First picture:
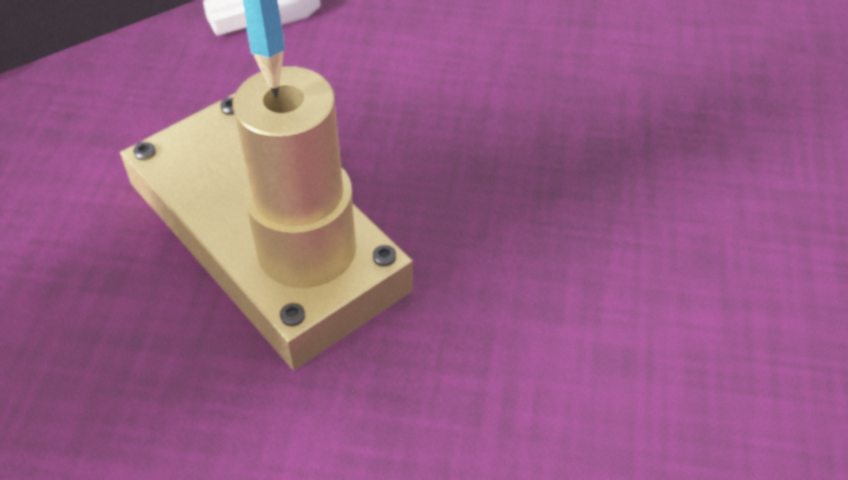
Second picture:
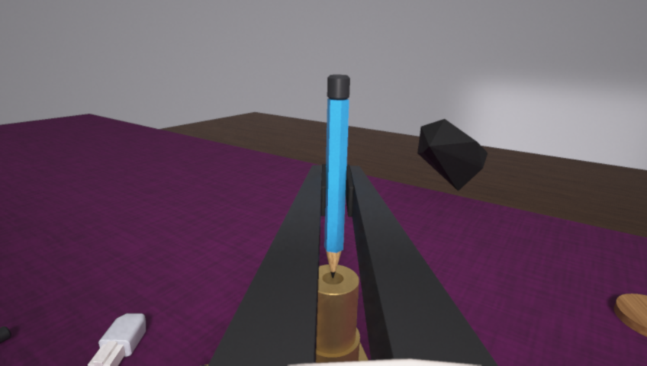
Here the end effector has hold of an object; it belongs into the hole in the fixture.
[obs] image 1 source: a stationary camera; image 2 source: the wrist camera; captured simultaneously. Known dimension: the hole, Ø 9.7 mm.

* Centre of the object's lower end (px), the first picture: (276, 96)
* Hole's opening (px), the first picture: (283, 99)
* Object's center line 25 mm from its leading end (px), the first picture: (261, 8)
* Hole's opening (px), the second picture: (332, 278)
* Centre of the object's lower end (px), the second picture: (332, 277)
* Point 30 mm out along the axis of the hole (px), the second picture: (334, 218)
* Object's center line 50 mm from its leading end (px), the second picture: (336, 171)
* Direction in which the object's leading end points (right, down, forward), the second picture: [-0.02, 0.94, 0.34]
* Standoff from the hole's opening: 1.4 mm
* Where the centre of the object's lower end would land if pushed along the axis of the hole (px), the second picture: (332, 280)
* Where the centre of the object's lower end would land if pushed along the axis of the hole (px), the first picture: (276, 100)

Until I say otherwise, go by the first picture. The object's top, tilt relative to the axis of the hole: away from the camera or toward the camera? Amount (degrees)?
0.0 degrees

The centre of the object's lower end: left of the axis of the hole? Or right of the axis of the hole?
Left

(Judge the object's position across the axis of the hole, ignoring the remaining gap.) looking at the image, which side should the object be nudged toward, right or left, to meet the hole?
right
